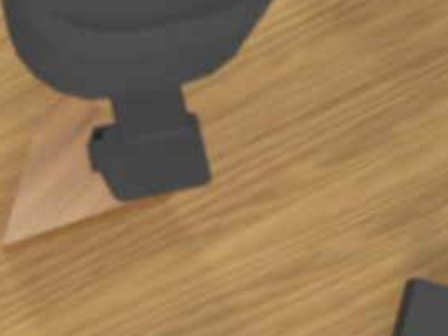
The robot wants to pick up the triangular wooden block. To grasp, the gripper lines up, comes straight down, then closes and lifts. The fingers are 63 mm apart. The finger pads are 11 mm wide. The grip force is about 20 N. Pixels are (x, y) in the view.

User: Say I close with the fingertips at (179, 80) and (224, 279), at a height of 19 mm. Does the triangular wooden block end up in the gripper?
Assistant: No
